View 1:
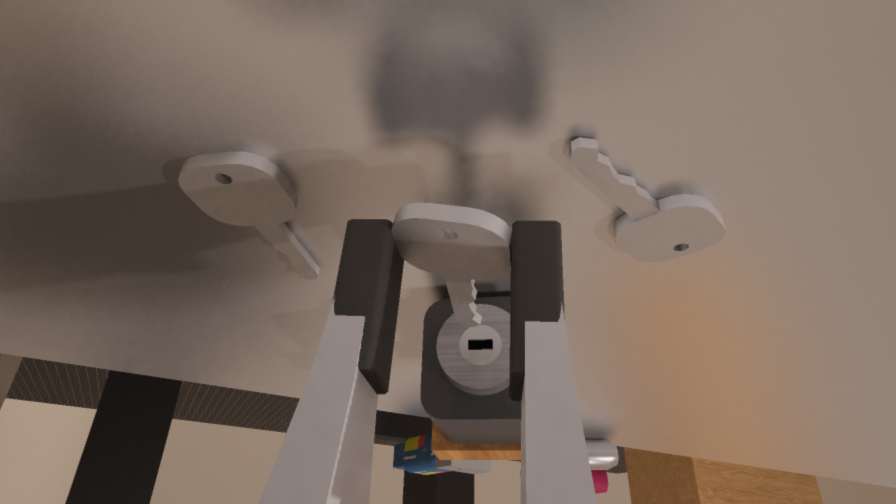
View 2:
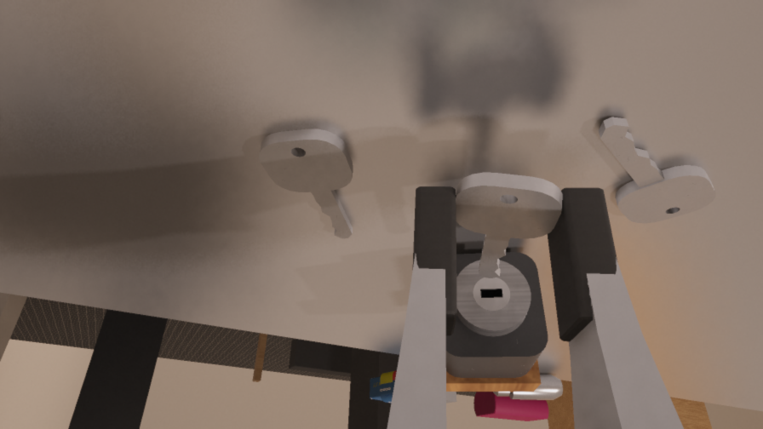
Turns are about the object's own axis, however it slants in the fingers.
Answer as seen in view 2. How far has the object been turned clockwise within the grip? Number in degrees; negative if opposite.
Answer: 8
